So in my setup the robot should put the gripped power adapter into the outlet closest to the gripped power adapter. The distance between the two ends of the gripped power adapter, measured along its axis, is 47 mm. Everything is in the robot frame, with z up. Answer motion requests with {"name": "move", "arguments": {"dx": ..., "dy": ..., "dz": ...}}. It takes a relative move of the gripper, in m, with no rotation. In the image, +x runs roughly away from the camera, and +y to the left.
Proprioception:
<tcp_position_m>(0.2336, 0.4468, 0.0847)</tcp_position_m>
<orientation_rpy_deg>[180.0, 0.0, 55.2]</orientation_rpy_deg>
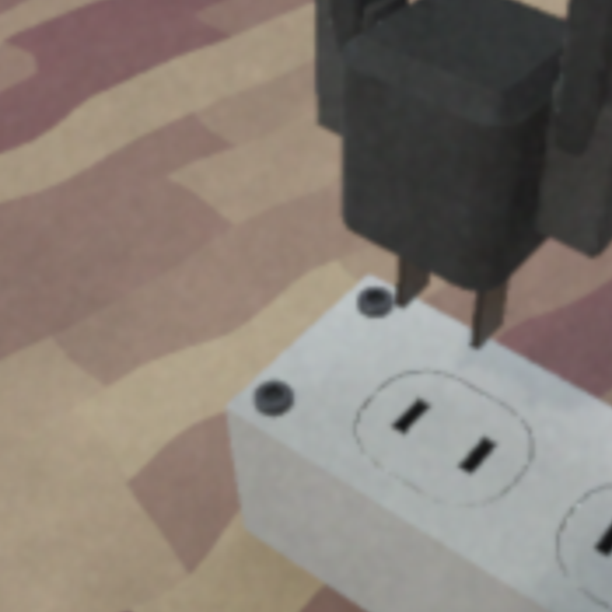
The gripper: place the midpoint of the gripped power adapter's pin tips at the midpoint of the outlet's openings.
{"name": "move", "arguments": {"dx": -0.0035, "dy": -0.0008, "dz": -0.0230}}
